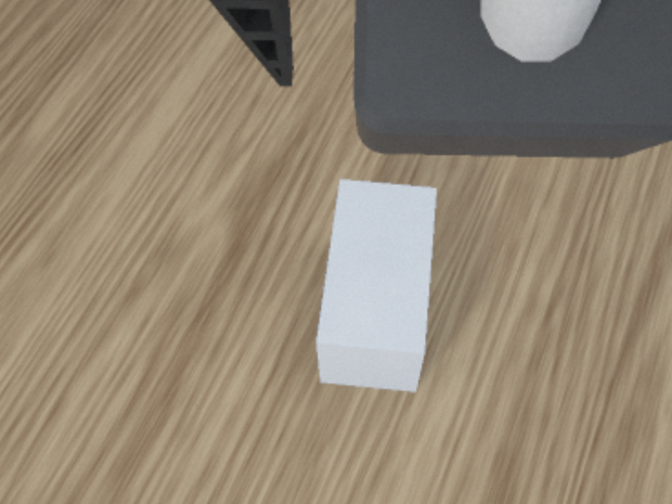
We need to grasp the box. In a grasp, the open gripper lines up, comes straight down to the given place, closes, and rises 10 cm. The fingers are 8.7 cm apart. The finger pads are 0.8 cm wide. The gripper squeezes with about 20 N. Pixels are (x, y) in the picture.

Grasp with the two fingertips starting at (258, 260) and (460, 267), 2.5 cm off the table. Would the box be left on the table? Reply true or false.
false
